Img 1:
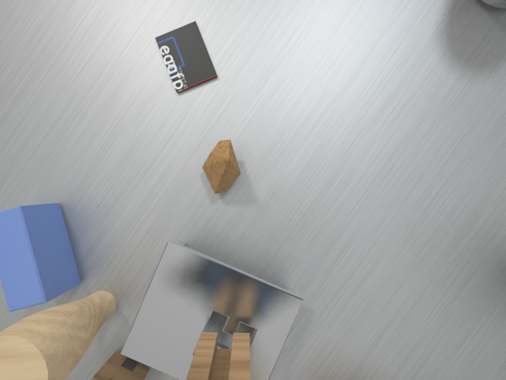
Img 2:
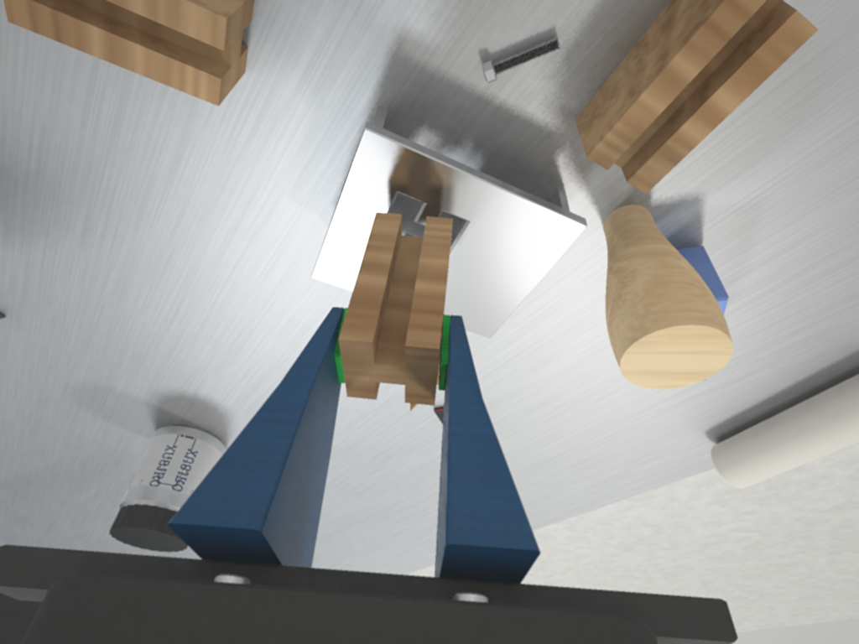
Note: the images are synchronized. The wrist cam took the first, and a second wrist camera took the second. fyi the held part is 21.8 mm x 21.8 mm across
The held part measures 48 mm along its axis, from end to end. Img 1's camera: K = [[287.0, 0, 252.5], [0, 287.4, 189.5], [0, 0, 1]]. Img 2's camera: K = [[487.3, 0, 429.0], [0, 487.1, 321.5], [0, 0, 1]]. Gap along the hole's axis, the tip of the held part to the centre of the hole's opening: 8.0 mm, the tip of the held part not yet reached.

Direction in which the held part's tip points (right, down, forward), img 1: [-0.01, -0.03, 1.00]
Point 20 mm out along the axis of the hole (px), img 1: [219, 368]
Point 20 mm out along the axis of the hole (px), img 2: [413, 279]
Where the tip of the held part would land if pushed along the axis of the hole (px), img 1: [226, 346]
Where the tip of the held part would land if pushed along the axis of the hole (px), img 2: [415, 229]
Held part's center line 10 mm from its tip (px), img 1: [222, 371]

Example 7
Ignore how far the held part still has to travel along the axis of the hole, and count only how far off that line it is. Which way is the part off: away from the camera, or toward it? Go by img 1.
away

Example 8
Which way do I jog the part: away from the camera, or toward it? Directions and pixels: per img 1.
toward

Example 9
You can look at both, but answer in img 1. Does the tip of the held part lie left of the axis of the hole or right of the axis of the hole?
Right

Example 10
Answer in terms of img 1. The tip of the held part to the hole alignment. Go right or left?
Left
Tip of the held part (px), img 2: [413, 246]
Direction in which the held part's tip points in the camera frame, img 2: [0.09, -0.73, 0.68]
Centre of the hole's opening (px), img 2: [418, 235]
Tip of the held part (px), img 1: [224, 356]

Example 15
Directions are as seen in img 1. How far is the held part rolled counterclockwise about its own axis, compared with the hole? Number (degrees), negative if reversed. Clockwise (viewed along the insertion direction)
21.7

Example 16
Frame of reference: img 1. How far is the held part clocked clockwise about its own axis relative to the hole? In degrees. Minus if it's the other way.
-21.7
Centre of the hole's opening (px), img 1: [225, 341]

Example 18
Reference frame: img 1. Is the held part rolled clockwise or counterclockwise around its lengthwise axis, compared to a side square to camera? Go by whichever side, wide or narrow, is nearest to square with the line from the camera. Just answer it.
Counterclockwise
